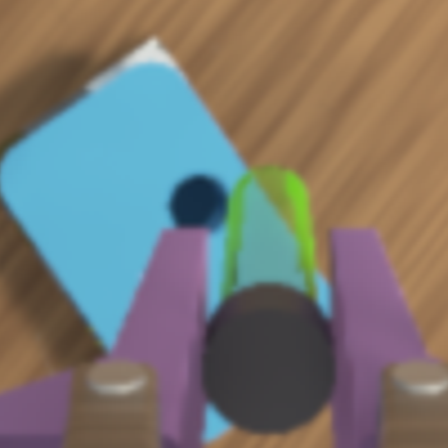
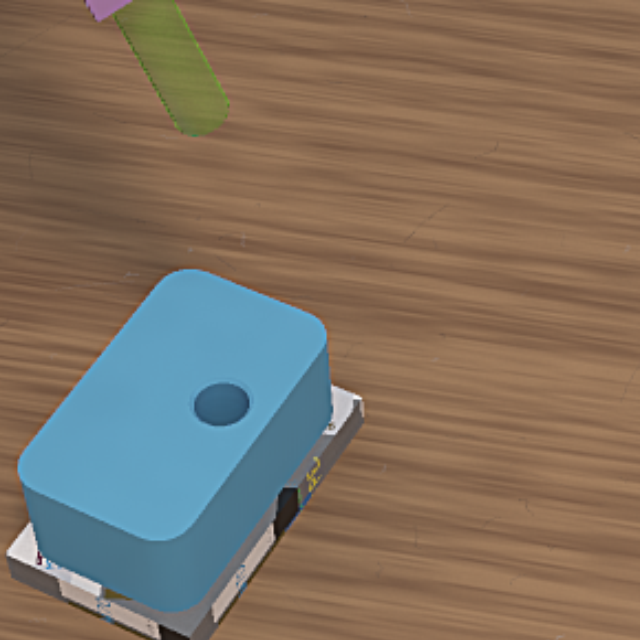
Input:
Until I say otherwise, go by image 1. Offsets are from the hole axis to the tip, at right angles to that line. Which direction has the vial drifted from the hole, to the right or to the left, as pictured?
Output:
It has drifted to the right.

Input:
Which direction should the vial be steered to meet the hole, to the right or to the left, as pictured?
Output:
It should be steered to the left.

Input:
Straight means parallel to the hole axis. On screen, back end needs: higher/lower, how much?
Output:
Higher, 15°

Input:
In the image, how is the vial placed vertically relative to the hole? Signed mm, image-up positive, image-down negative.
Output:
+4 mm

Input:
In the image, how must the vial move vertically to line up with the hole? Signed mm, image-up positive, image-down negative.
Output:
-4 mm

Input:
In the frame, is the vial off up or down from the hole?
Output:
up

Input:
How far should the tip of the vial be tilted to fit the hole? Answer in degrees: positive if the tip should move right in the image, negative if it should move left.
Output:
-8°

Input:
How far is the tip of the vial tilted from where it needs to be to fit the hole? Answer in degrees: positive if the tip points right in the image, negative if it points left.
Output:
+8°
